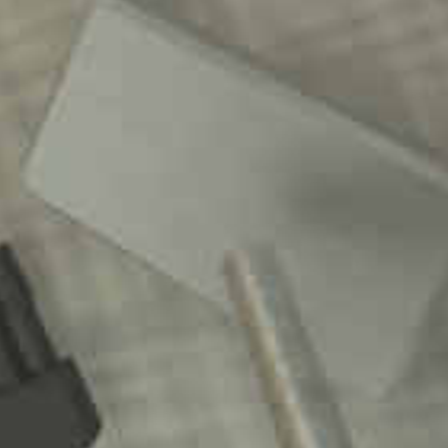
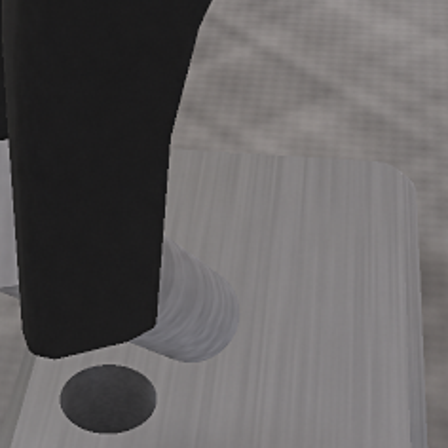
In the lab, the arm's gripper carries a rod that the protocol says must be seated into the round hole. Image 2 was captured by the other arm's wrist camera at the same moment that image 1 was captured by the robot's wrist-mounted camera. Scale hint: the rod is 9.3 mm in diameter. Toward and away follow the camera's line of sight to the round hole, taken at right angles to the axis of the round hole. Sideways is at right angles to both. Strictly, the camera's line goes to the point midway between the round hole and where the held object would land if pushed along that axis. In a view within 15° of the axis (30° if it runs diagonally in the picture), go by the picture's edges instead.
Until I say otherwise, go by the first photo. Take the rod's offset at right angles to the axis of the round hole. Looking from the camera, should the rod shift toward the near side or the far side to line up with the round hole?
Far side

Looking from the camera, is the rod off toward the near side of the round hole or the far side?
Near side

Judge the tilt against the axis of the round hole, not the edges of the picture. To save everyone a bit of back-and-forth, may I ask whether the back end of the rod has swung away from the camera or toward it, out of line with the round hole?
Away

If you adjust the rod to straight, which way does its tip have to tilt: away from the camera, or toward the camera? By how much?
Away from the camera, 13.2 degrees

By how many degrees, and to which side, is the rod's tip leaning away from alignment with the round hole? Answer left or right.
41.2 degrees, left

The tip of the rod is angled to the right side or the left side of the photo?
It is angled to the left side.

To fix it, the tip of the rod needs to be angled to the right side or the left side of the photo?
It needs to be angled to the right side.
